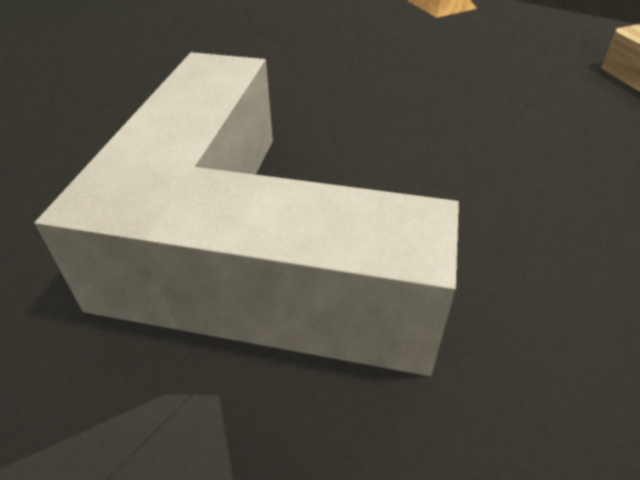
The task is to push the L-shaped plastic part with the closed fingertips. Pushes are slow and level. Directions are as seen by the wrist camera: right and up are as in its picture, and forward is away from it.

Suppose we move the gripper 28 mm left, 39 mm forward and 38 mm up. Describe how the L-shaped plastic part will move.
It slides, and turns clockwise by about 20° (seen from above).

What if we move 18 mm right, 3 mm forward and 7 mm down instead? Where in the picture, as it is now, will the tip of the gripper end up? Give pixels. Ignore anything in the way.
[279, 430]

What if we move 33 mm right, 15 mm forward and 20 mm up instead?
[348, 298]
